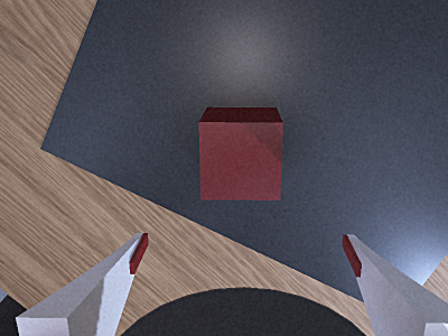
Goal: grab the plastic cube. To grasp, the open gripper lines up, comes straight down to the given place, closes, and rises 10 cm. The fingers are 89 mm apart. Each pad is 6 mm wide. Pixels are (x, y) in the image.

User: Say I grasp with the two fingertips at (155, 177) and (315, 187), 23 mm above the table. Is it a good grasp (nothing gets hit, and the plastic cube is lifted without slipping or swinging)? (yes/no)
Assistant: yes
